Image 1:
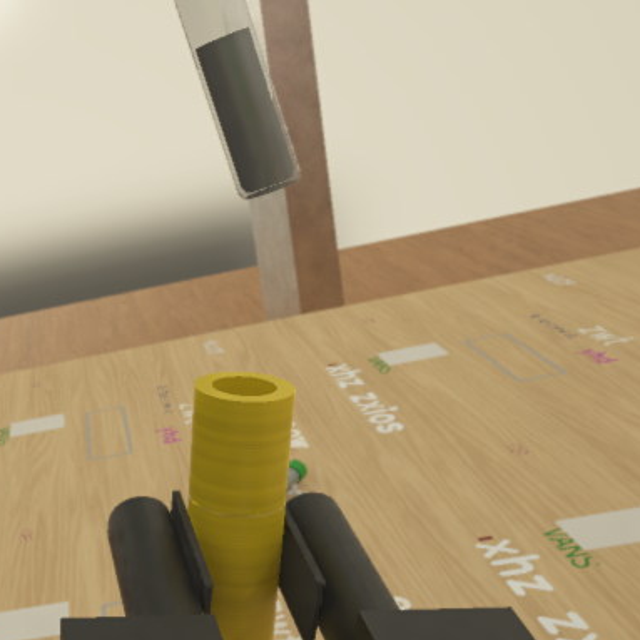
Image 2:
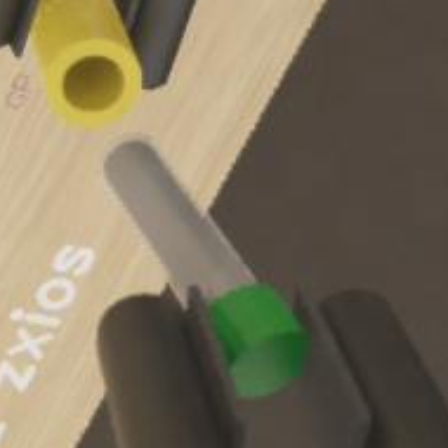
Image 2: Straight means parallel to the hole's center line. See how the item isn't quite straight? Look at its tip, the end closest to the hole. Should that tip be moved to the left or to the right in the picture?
Right
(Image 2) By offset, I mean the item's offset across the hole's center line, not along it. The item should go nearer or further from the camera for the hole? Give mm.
Further, 3 mm.
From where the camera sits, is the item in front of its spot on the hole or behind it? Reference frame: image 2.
in front
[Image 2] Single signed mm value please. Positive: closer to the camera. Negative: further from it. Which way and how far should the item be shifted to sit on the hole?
-3
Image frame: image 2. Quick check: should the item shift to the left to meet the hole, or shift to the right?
It should shift to the left.
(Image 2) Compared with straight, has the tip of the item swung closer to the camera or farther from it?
closer
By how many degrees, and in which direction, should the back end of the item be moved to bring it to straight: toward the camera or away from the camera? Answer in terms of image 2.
17.9°, toward the camera
